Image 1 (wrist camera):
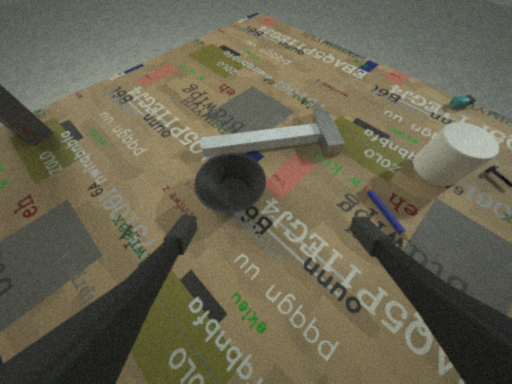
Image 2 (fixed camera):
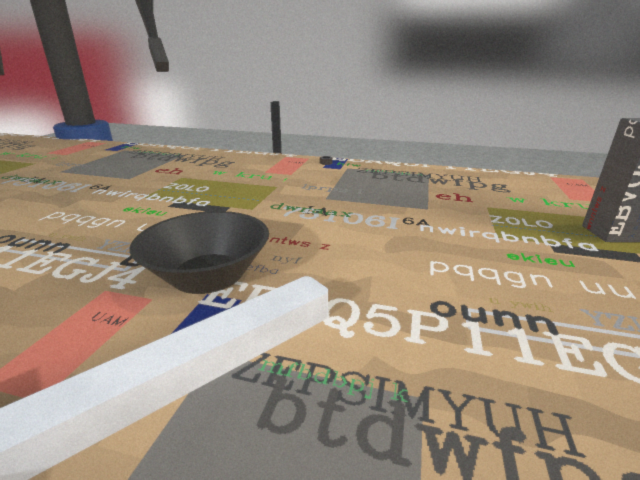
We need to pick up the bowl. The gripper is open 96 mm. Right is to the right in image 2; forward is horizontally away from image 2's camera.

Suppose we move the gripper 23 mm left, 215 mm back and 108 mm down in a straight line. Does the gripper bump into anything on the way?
No.
